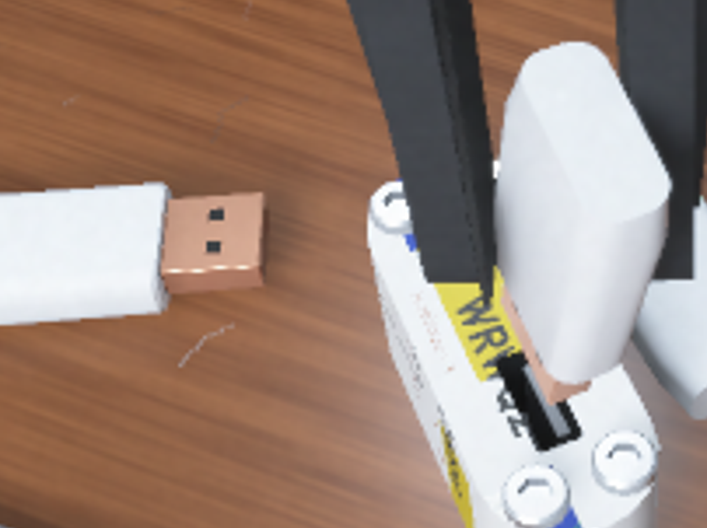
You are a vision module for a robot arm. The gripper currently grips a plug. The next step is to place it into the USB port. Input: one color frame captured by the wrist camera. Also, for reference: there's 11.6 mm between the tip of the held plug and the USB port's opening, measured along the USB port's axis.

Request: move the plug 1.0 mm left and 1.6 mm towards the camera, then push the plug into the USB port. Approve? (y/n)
No. That move goes the wrong way. Tilt the plug's top 6.2° left and 14.0° away from the camera, pivoting on its tip. Shift the plug 1.0 mm left and 1.6 mm away from the camera. Then push it straight in.
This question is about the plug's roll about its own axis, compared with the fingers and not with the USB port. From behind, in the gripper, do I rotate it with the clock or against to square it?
with
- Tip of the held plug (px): (544, 345)
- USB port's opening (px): (538, 397)
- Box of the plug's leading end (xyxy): [499, 285, 591, 407]
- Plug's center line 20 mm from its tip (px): (564, 260)
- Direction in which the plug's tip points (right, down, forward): [-0.17, 0.44, 0.88]
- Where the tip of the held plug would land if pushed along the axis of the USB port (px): (549, 409)
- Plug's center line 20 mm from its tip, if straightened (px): (536, 214)
